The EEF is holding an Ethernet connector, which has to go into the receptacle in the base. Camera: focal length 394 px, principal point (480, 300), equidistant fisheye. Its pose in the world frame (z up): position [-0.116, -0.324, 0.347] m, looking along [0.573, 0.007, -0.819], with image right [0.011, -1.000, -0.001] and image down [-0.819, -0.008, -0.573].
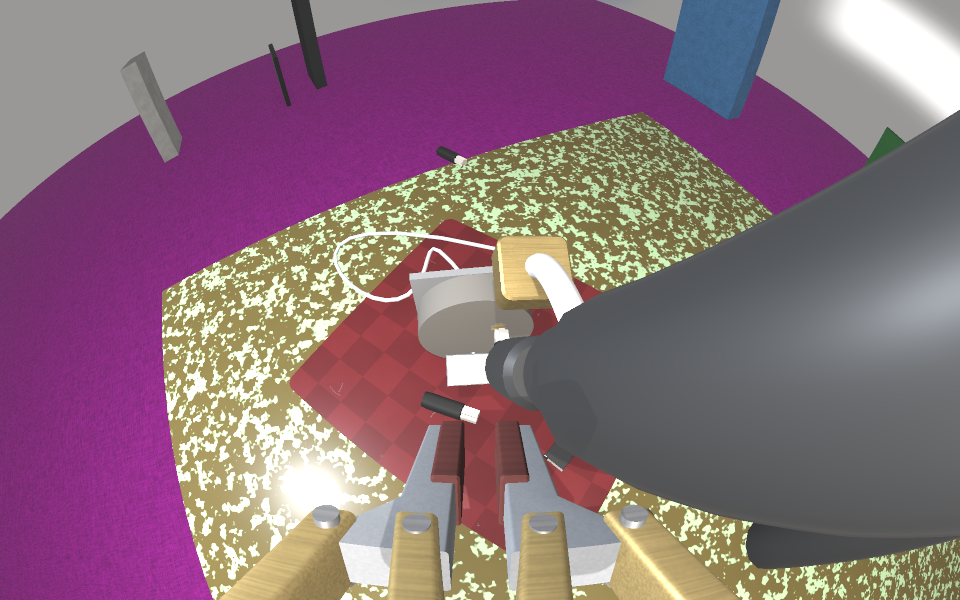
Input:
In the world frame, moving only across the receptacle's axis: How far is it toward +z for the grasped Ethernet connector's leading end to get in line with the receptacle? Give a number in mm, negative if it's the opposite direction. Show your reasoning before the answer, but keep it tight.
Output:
Move to the right ≈ -1.4 mm, along [0.12, -0.99, 0.12]
Move away from the viewer ≈ -3.1 mm, along [0.01, -0.12, -0.99]
z: -1.4 × 0.12 + -3.1 × -0.99 = 2.9 mm
Answer: 2.9

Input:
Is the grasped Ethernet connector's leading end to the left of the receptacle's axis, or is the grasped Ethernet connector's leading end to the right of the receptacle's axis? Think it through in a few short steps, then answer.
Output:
Tip at (500, 331), receptacle at (498, 327)
Gap along the axis ≈ 3.2 mm
Pushed straight in, it lands at (500, 328)
Its miss has a component of 1.7 px to the right
Scale that way ≈ 1.17 px/mm
Offset = 1.7 / 1.17 = 1.5 mm
Answer: right

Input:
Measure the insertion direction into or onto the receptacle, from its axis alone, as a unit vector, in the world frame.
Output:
[0.99, 0.12, 0.00]

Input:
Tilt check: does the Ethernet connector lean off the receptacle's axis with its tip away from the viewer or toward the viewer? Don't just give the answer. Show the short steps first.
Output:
If it were straight, the Ethernet connector would be seen about 60° from end-on
It's seen about 50° from end-on
Its back end leans 60 - 50 = 10° toward the viewer, so its tip points away from the viewer
Answer: away

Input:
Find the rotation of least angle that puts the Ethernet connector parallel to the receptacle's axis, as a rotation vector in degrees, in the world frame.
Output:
[1, -10, 3]

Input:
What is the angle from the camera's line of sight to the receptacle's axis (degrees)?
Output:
60

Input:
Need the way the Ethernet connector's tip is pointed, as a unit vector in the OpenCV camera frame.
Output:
[-0.06, -0.71, 0.71]

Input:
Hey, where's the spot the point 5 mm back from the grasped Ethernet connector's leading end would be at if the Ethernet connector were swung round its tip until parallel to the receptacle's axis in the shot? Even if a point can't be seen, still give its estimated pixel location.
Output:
(501, 336)
